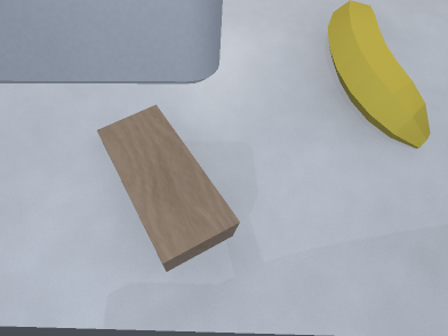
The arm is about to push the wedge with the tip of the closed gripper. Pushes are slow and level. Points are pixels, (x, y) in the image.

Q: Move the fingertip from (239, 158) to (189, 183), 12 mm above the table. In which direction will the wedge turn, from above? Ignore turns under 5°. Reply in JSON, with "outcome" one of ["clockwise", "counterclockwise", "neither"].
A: {"outcome": "neither"}
